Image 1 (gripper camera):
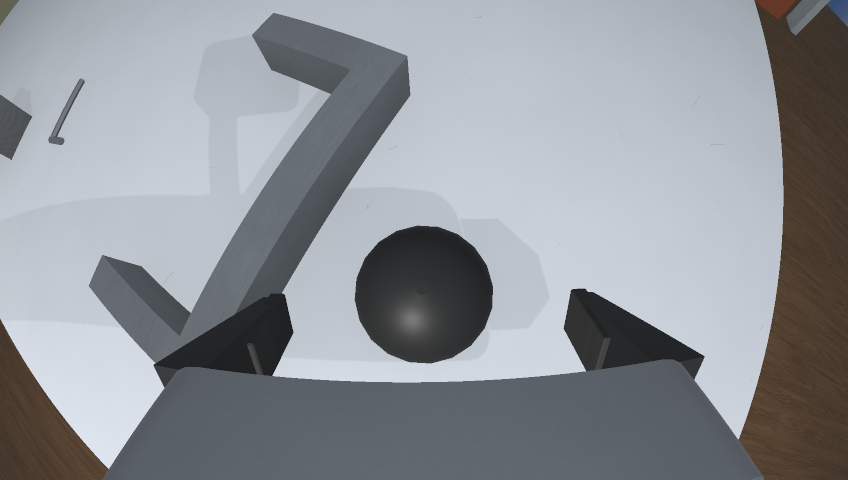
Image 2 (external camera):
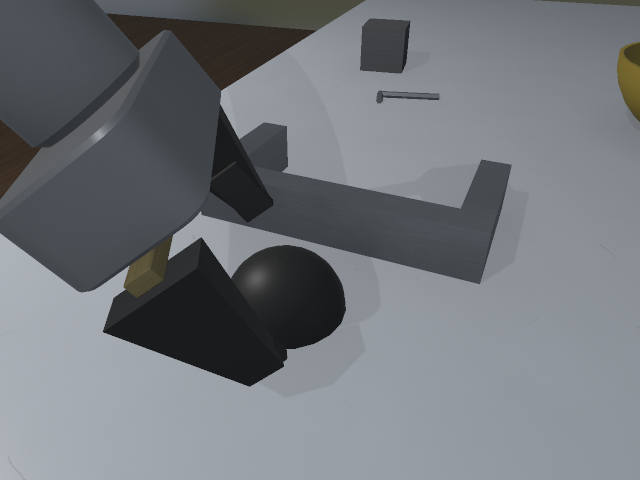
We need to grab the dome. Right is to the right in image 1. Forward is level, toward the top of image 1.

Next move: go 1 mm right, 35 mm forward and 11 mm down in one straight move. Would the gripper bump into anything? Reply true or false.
true
